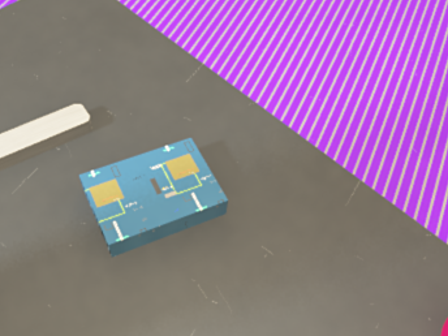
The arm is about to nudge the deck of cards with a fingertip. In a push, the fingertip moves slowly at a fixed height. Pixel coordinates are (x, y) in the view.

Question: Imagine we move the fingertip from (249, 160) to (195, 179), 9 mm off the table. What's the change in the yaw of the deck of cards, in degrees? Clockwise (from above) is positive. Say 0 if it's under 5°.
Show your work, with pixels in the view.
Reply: In the view, it goes mostly left.
The center of mass is at (153, 194).
The push's line passes through the center of mass.
Pushing left, through the center of mass, slides it with almost no turn.
Answer: 0
